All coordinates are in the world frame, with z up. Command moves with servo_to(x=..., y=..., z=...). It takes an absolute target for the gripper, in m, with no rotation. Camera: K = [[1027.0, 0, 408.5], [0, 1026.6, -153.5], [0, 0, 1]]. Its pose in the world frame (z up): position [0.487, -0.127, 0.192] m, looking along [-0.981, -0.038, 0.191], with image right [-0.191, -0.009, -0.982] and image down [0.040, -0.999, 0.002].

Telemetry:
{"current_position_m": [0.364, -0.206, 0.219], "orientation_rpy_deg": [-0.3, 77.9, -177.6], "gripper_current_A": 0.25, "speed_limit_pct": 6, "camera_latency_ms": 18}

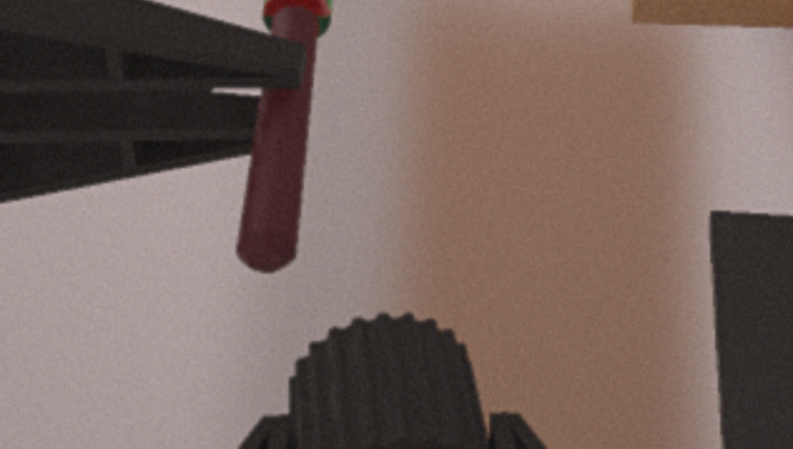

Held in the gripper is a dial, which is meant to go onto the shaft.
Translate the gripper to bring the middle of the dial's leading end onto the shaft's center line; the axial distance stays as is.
servo_to(x=0.371, y=-0.198, z=0.234)
